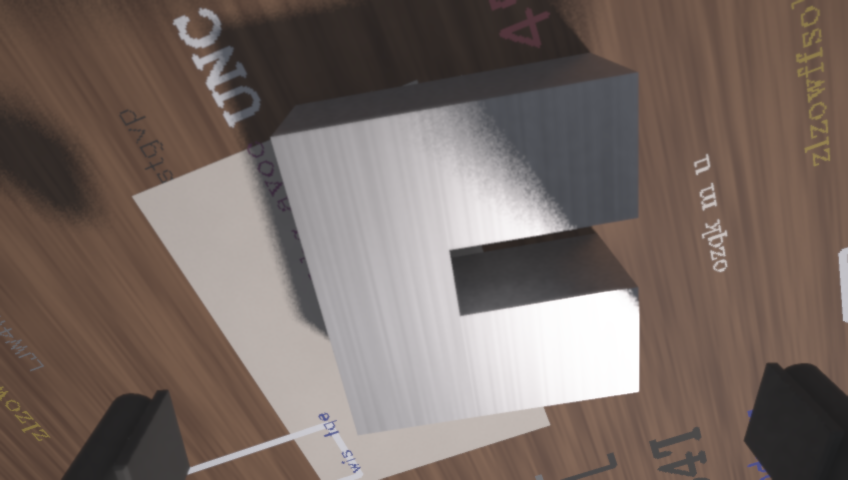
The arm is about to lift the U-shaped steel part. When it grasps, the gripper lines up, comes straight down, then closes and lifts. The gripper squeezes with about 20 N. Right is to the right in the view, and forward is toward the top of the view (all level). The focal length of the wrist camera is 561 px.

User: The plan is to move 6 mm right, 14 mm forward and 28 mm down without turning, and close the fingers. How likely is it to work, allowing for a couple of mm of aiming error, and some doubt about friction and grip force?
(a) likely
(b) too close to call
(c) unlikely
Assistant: b
